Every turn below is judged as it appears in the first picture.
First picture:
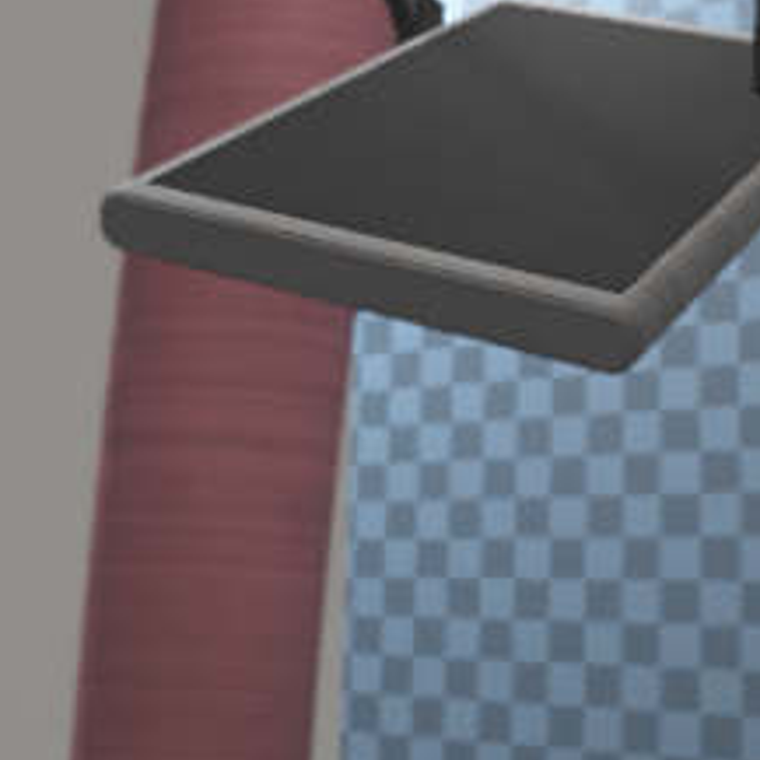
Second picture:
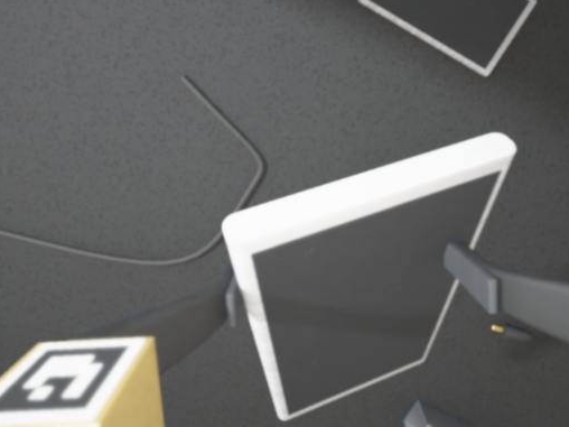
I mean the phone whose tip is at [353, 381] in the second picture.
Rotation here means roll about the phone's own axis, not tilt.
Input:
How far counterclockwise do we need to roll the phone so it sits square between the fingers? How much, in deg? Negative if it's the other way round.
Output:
18.0
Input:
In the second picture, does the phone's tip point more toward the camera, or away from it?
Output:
Away
